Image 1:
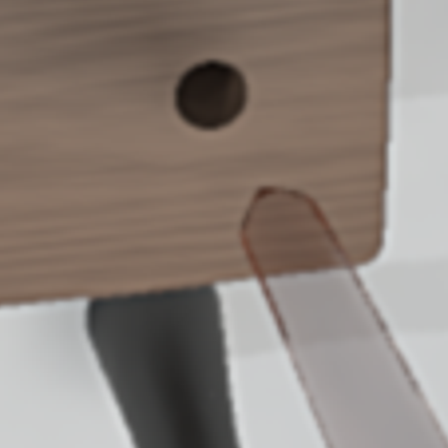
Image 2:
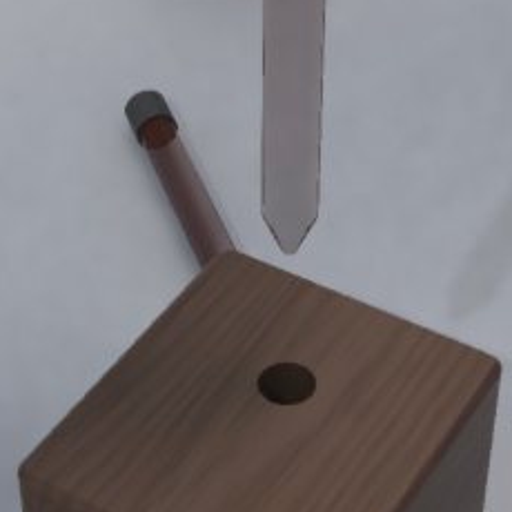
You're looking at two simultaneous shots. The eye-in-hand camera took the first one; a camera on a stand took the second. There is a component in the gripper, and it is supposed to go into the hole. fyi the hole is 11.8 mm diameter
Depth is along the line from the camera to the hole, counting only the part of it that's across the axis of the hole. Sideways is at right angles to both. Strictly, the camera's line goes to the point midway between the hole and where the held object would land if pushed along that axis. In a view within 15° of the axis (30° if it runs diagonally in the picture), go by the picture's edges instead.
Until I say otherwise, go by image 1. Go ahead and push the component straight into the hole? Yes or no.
Yes. It's lined up and straight, so push it straight in.
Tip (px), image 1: (265, 194)
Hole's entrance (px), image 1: (211, 95)
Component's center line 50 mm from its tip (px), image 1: (381, 434)
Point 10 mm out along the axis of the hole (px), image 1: (224, 120)
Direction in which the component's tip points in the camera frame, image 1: [-0.03, -0.44, 0.90]
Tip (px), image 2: (289, 250)
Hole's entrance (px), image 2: (286, 383)
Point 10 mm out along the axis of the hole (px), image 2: (287, 347)
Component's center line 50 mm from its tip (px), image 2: (293, 28)
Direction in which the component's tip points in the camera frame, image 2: [-0.03, 0.78, 0.62]
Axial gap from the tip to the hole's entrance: 34.9 mm
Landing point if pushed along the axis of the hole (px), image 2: (286, 382)
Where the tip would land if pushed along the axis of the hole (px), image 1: (212, 94)
